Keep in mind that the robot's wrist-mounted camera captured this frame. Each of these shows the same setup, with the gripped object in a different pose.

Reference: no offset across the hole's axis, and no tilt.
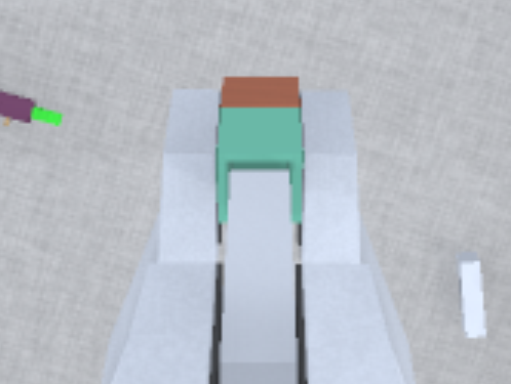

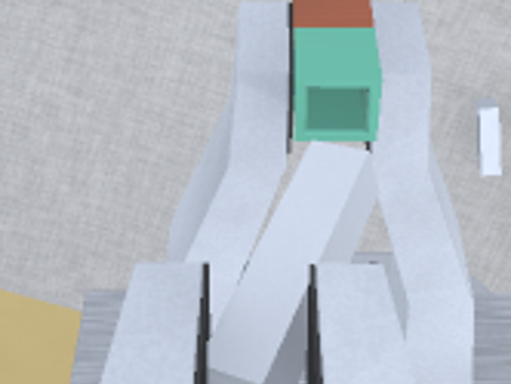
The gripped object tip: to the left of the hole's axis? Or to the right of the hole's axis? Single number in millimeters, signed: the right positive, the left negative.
0.6
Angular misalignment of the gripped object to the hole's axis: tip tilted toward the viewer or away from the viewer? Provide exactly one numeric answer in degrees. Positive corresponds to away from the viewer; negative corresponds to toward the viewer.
-5
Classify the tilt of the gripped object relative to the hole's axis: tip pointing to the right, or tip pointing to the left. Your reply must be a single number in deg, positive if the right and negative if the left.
26
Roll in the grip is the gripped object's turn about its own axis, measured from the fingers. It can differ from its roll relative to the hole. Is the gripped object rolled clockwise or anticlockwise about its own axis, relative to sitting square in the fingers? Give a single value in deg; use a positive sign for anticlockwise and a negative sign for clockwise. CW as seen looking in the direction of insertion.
16
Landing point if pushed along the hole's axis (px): (341, 120)
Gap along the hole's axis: 9.9 mm

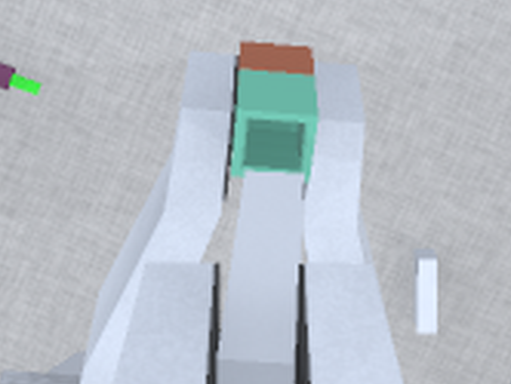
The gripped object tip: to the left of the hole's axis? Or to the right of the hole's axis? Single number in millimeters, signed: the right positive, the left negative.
-0.1
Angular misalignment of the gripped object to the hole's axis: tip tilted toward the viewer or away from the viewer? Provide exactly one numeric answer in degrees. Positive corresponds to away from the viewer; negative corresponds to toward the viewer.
1
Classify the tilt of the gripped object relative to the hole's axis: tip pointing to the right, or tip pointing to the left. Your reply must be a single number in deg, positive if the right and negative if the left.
4
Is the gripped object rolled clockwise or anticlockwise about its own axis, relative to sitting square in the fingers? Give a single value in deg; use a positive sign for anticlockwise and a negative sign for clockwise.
0
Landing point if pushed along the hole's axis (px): (273, 156)
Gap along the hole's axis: 10.8 mm

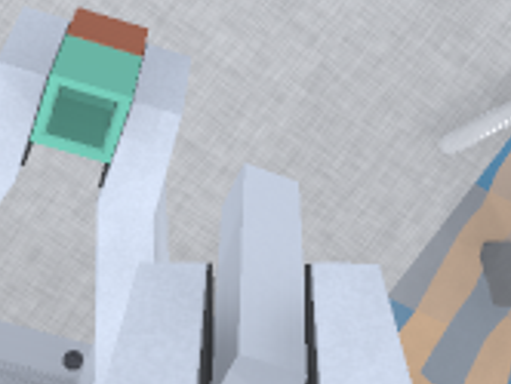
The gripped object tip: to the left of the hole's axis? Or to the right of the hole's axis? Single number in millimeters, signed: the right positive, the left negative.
30.9
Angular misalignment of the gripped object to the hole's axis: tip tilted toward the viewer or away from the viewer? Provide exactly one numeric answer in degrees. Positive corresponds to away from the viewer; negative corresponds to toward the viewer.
0
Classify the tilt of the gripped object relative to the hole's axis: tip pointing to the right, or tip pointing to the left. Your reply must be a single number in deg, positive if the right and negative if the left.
0
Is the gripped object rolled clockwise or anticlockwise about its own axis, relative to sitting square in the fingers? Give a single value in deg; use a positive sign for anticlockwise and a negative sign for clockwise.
-23
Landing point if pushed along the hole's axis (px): (260, 169)
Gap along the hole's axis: 6.5 mm

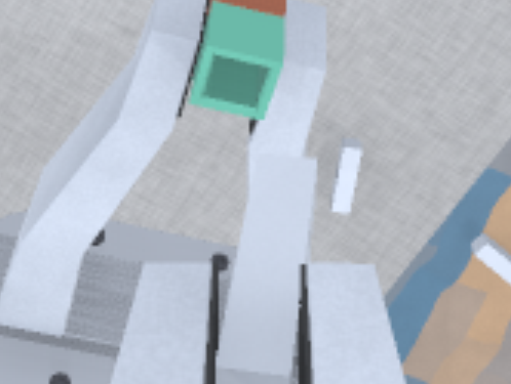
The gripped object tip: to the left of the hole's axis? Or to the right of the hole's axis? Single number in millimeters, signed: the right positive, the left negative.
9.6
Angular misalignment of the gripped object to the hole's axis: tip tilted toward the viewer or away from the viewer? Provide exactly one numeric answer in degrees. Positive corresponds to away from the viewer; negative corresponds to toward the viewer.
1
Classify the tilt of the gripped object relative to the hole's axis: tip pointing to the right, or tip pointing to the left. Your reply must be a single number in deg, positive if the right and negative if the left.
5
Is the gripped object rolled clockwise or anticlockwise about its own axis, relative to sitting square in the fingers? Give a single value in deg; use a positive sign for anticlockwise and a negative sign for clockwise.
0
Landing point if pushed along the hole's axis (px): (288, 100)
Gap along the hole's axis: 18.4 mm

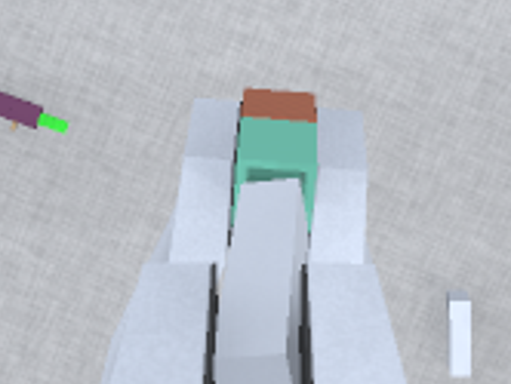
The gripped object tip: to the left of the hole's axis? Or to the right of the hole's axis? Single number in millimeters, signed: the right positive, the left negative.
0.2
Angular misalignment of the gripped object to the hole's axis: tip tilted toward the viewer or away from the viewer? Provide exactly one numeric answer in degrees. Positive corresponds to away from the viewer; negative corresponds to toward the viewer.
2
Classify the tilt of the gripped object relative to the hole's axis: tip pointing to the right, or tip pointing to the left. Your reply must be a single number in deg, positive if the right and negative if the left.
3
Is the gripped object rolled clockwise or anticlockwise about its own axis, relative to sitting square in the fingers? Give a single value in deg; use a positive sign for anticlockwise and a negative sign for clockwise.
10
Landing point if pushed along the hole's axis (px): (275, 177)
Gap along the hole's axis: 7.7 mm

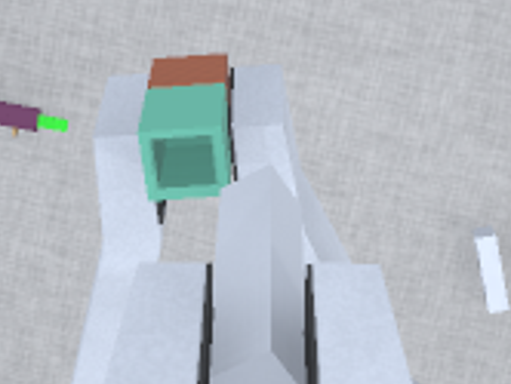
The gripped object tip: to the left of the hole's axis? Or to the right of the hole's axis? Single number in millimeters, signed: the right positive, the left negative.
12.9
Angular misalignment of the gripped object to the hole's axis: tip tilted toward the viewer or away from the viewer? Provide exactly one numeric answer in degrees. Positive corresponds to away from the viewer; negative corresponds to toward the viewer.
1
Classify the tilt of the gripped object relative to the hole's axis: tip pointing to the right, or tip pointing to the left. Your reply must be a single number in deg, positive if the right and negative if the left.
0
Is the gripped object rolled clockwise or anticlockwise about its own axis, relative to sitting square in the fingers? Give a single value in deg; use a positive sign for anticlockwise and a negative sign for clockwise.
31
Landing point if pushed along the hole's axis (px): (261, 181)
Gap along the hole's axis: 4.0 mm

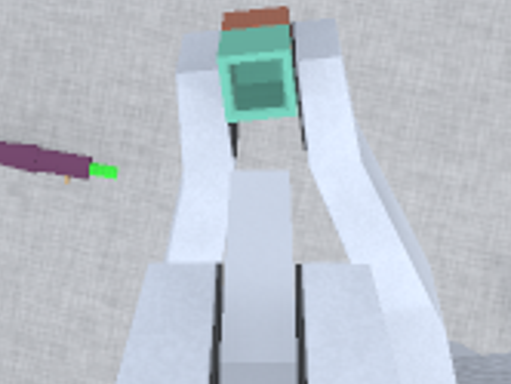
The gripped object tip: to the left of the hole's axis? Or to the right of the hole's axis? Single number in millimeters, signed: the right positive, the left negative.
1.2
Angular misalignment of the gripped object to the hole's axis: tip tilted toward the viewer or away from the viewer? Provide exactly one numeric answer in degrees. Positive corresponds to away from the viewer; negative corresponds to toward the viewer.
-7
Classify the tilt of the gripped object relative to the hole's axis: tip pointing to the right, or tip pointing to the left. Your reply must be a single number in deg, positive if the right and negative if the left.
-1
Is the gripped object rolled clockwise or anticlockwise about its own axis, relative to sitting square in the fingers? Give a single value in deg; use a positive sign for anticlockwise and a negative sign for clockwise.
0
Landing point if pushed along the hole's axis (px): (262, 111)
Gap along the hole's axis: 29.2 mm
